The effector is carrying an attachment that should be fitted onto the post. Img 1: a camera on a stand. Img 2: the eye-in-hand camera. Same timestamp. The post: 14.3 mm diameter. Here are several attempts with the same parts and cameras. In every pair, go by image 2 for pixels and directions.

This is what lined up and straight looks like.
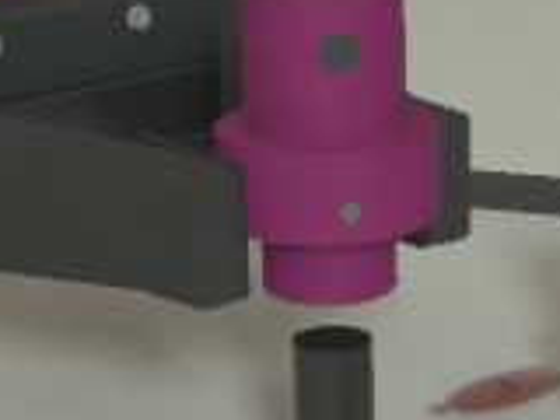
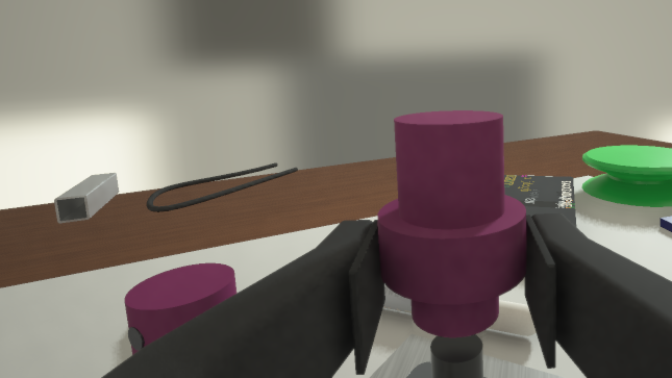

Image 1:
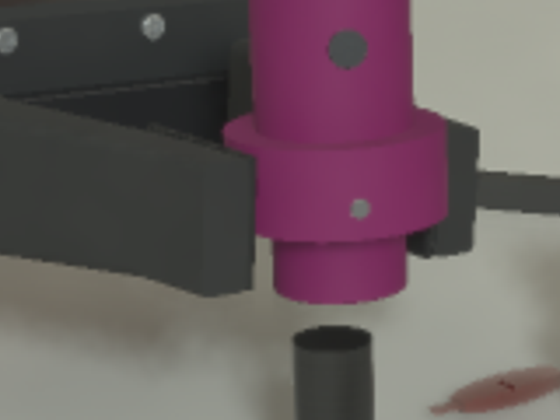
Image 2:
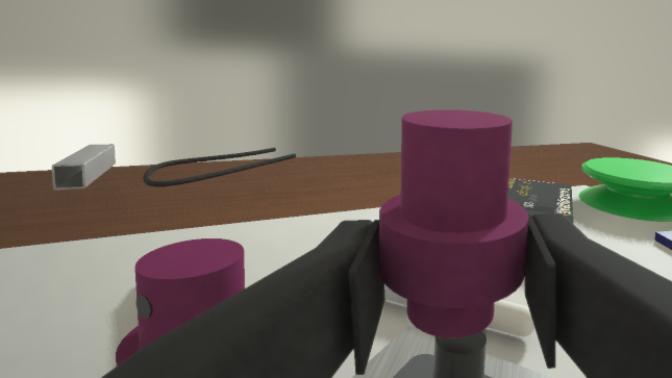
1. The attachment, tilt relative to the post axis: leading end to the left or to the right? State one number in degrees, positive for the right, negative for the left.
+1
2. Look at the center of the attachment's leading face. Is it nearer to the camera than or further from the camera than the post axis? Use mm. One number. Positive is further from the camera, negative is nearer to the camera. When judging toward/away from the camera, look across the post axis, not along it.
-1.4
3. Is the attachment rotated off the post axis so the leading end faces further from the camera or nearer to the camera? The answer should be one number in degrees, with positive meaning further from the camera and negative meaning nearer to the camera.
+2
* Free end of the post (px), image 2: (460, 337)
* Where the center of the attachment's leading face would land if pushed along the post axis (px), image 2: (448, 340)
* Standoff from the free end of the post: 8.5 mm

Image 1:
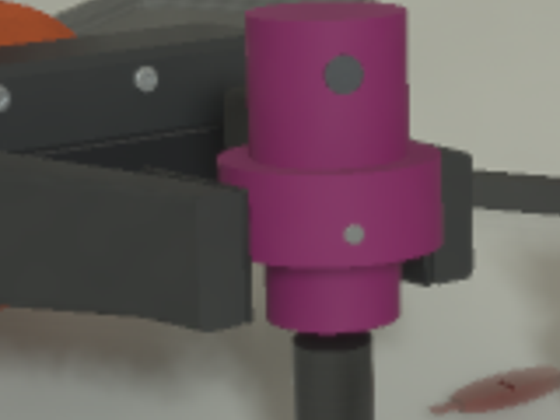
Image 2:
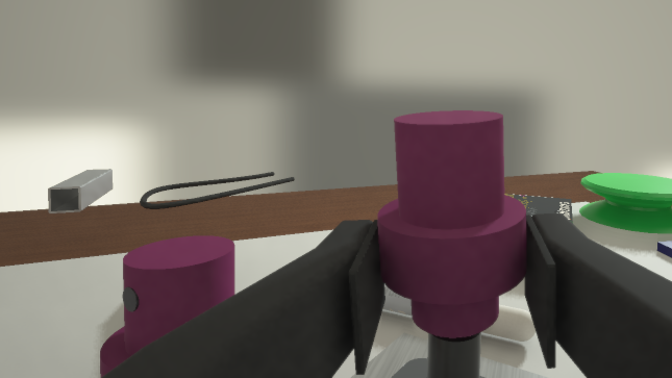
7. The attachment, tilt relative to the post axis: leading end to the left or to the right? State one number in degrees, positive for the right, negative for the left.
+4
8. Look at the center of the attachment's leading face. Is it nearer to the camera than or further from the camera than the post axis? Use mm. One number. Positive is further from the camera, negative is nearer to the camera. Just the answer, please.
+0.6
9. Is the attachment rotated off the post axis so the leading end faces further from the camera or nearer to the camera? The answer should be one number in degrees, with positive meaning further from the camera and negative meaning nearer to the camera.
+4
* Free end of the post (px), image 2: (454, 327)
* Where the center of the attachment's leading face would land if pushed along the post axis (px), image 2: (454, 326)
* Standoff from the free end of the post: 4.0 mm

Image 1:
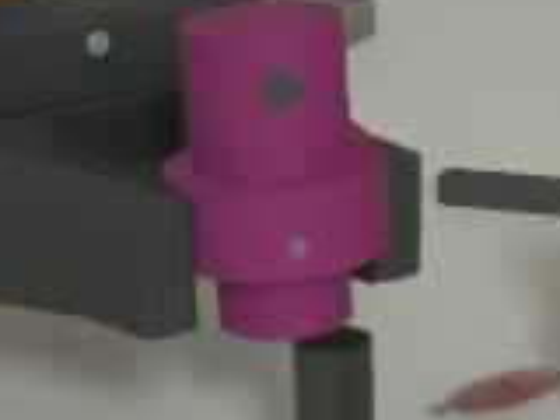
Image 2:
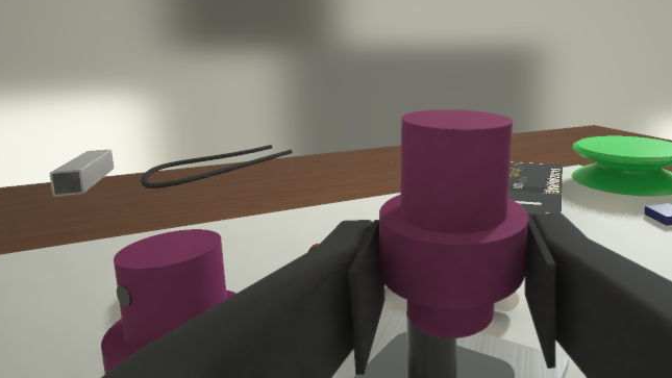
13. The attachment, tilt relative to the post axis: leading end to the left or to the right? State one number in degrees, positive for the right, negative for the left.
-2
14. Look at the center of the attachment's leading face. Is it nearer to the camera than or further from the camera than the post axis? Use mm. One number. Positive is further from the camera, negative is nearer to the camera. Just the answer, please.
-6.0
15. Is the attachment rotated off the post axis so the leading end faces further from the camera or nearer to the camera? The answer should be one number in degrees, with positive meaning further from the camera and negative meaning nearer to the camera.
+2
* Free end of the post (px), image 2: (431, 310)
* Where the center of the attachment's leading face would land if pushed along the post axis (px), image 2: (450, 322)
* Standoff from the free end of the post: 3.5 mm

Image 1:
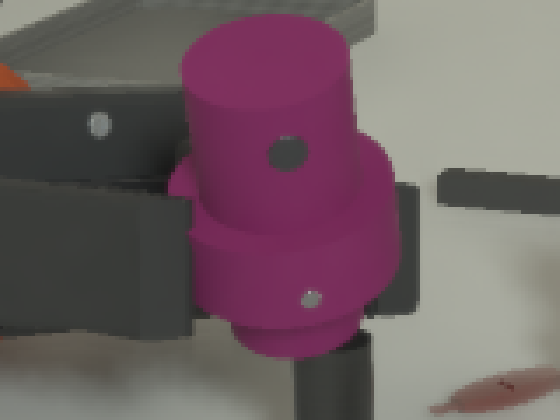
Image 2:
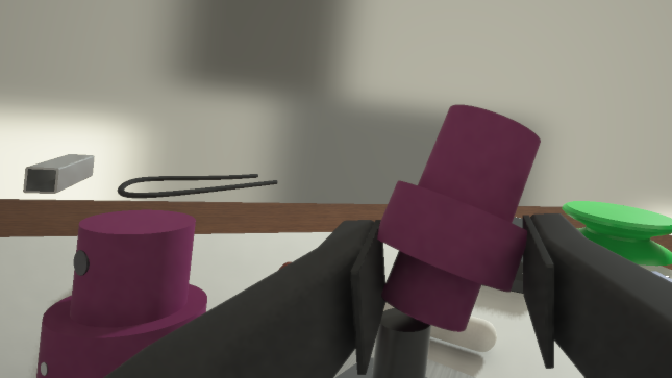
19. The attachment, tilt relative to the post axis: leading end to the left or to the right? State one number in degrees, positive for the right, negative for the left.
-16
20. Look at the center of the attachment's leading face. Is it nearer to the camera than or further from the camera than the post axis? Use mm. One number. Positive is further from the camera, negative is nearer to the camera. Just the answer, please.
-4.1
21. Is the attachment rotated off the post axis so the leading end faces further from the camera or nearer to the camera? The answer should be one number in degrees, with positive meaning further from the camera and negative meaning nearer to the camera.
-13
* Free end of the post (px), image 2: (405, 319)
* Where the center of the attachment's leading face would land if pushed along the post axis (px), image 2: (421, 327)
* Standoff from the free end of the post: 4.1 mm
